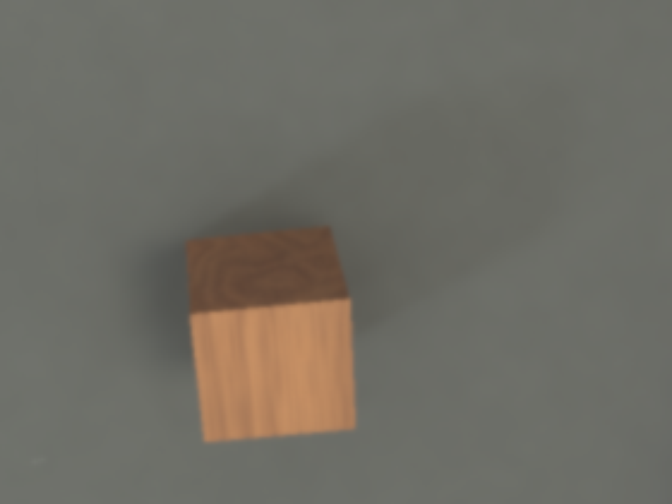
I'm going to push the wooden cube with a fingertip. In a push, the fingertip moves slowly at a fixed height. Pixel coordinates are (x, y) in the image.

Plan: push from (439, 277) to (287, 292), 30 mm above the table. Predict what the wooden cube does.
It slides, and turns counterclockwise by about 30° (seen from above).
